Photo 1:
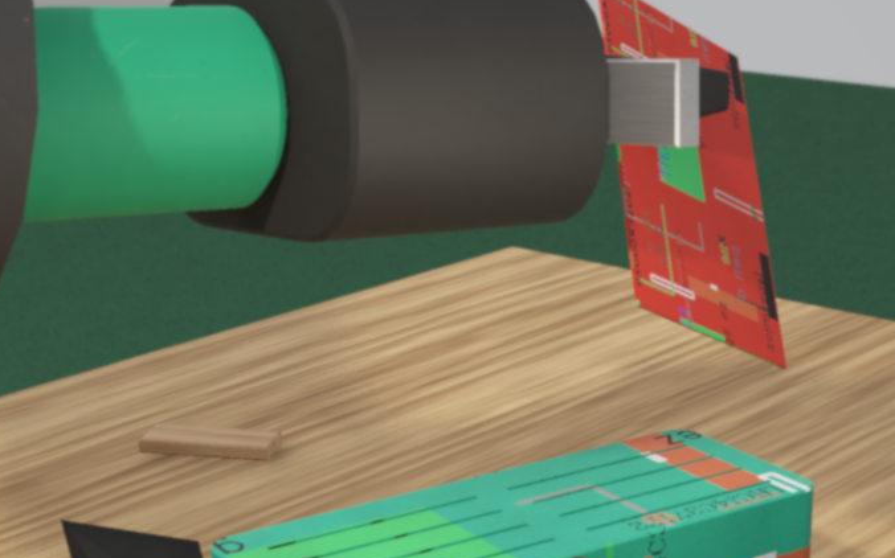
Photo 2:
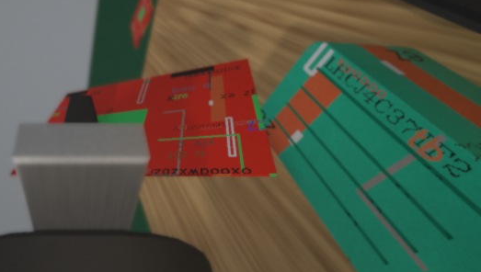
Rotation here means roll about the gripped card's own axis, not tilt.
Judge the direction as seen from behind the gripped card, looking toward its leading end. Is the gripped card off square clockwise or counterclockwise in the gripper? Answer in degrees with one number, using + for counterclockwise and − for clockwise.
9
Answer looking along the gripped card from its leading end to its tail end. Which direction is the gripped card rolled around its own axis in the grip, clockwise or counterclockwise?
clockwise
